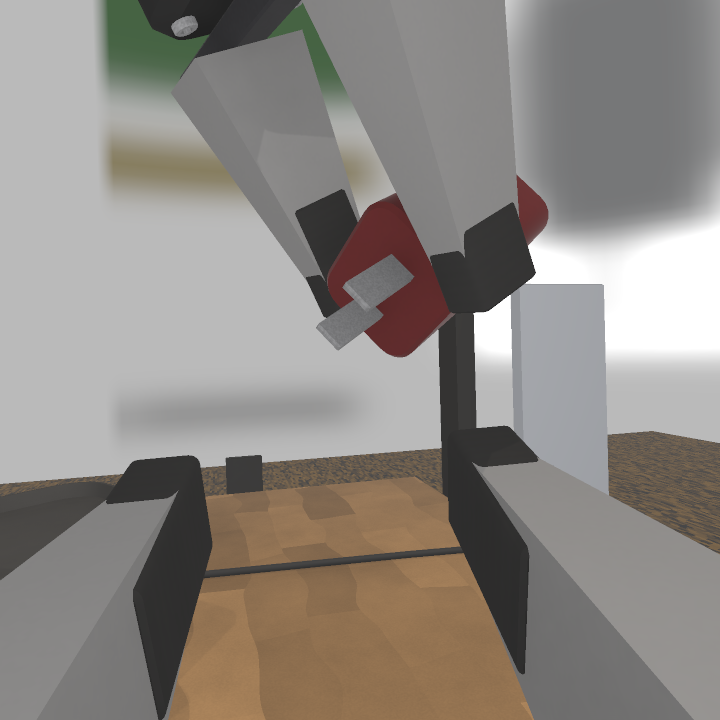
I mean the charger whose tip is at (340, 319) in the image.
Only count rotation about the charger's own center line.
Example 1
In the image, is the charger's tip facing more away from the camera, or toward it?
toward
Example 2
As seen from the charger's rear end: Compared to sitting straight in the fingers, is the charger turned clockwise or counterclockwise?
clockwise
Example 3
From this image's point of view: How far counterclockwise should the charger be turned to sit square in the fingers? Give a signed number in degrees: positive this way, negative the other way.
-31
